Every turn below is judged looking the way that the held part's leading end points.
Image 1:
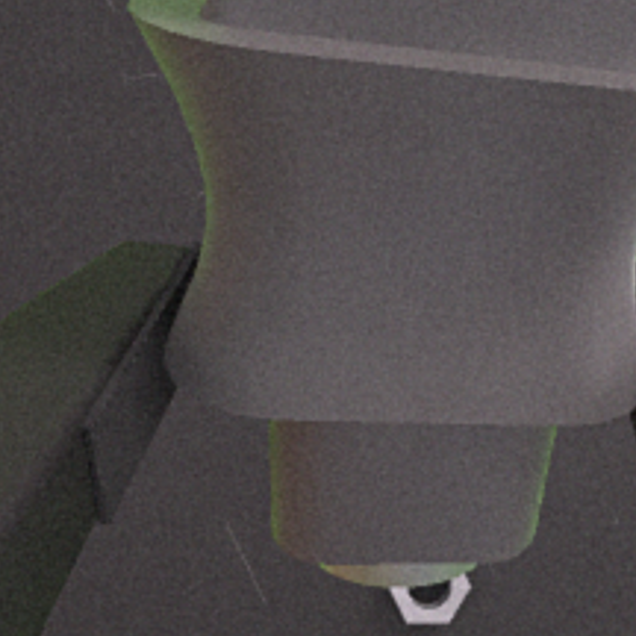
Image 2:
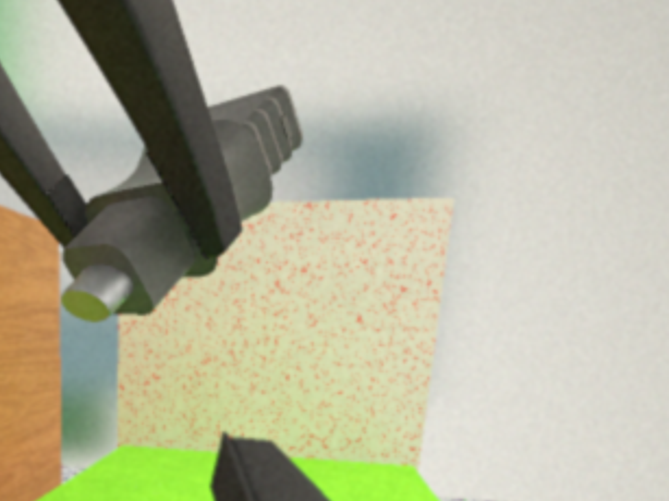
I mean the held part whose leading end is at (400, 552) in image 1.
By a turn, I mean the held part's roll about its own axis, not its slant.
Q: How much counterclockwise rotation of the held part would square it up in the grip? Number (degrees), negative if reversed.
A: -5
